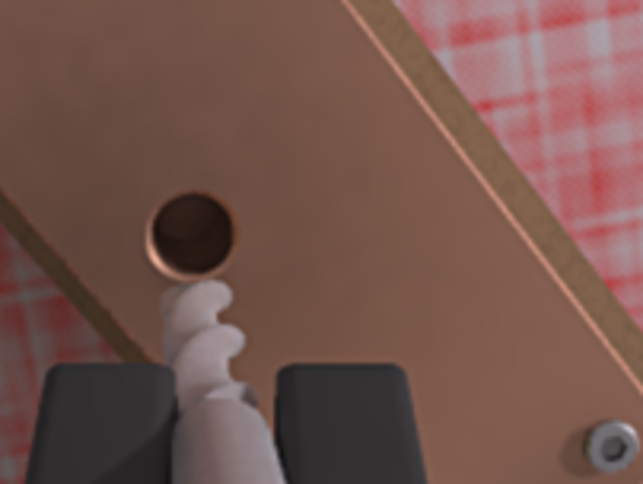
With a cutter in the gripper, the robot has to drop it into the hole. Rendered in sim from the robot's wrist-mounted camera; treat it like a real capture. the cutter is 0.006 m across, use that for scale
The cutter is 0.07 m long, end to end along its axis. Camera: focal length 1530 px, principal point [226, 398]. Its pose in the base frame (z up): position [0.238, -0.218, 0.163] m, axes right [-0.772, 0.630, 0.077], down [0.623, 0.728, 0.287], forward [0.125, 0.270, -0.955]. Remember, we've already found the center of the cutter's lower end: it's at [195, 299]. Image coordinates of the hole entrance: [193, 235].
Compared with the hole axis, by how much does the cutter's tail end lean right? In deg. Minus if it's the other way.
-1
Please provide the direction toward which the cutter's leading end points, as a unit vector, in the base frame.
[-0.01, 0.02, -1.00]
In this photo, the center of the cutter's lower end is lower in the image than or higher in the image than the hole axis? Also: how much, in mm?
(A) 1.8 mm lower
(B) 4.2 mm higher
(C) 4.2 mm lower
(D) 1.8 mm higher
C
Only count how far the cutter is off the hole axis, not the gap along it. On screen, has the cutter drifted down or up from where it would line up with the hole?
Down
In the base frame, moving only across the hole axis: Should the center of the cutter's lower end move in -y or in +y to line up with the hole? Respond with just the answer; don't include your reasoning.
-y
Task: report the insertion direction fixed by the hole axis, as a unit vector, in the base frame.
[0.00, 0.00, -1.00]
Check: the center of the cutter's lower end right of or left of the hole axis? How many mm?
0.1 mm left
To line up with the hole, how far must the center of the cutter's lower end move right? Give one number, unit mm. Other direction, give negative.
0.1
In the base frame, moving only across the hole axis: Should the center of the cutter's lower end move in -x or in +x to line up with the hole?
-x
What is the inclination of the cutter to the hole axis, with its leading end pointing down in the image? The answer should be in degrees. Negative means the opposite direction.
0
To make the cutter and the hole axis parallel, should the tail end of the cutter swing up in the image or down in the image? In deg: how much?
0°
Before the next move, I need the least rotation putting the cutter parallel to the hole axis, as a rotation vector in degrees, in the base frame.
[-1, -1, 0]
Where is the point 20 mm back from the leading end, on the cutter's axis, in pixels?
[206, 361]
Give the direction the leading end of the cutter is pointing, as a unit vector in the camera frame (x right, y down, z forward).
[-0.06, -0.28, 0.96]
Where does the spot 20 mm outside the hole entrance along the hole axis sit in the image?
[208, 287]
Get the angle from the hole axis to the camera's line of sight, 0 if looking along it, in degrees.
11
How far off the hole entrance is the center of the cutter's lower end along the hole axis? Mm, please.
Hard to tell from nearly end-on: about 3 to 17 mm. A side view would settle it.
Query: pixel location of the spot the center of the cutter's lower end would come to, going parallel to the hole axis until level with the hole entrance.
[191, 284]
